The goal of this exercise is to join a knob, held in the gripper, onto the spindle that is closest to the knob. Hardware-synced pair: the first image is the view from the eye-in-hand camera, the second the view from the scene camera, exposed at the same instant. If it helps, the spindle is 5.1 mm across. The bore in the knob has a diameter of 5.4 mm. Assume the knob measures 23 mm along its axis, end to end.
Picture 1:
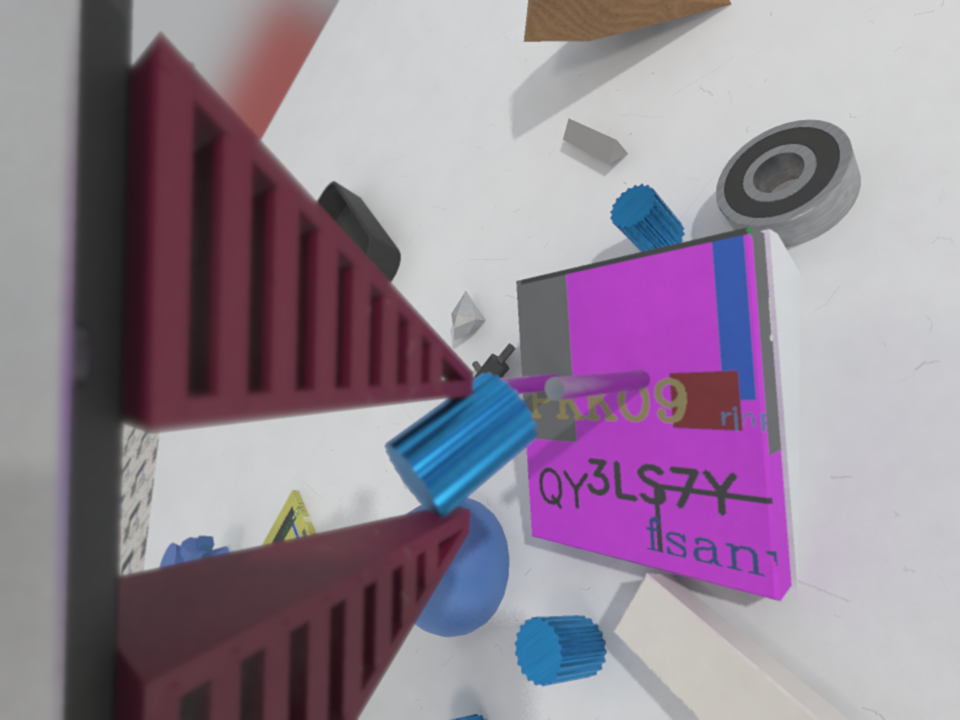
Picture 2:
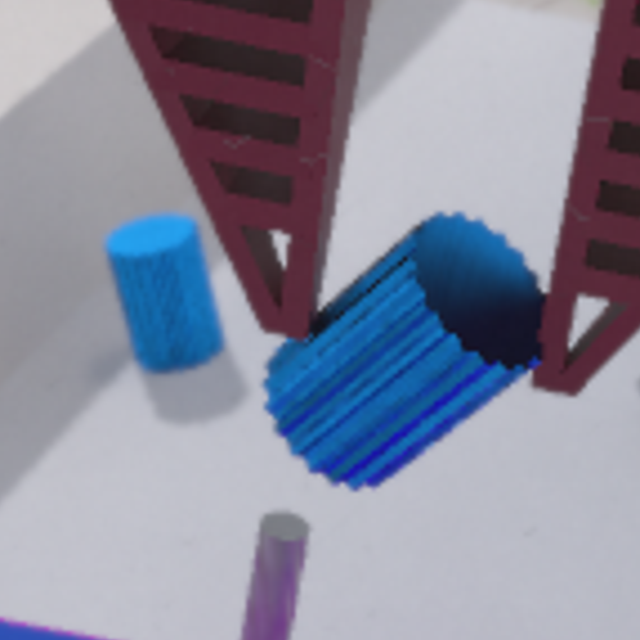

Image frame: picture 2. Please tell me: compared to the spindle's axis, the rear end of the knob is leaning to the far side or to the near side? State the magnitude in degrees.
Near side, 18 degrees
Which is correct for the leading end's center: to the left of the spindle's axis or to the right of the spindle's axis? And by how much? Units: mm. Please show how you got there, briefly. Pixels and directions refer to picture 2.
Leading end at [333, 413], spindle at [285, 525]
Gap along the axis ≈ 14.5 mm
Pushed straight on, it lands at [310, 537]
Its miss has a component of 26.8 px right
Scale that way ≈ 10.04 px/mm
Offset = 26.8 / 10.04 = 2.7 mm
=> Right, 2.7 mm
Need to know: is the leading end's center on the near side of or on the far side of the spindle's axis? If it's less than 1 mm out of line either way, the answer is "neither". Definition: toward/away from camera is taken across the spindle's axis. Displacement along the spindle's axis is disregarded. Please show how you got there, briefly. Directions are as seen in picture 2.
Picture 2: leading end at [333, 413], spindle at [285, 525]
Picture 1: leading end at [506, 407], spindle at [554, 389]
Let g be the gap along the axis, d the offset away from picture 2's camera, and s the offset to the right in picture 2
s ≈ 2.7 mm
In picture 2 it looks 11.3 mm out along the axis: 0.83 g + 0.56 d = 11.3
In picture 1 it looks 9.7 mm out along the axis: 0.59 g - 0.8 d + 0.04 s = 9.7
Solving: g = 14.5 mm, d = -1.3 mm
=> Near side
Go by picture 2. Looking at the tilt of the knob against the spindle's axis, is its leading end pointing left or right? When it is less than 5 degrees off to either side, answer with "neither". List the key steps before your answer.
Leading end at [333, 413]
20 mm back along its center line: [460, 308]
If it were straight, that would be at [367, 228]
The difference has a component of 105.4 px right
At about 10.95 px/mm, that's 105.4 / 10.95 = 9.6 mm
Its rear end leans asin(9.6 / 20) = 29° that way, so its leading end points left
=> Left
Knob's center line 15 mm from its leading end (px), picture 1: [448, 453]
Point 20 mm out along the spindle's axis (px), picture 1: [490, 396]
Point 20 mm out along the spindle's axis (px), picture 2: [315, 353]
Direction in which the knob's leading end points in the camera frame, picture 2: [-0.62, 0.45, 0.64]
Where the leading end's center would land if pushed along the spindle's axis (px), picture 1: [550, 401]
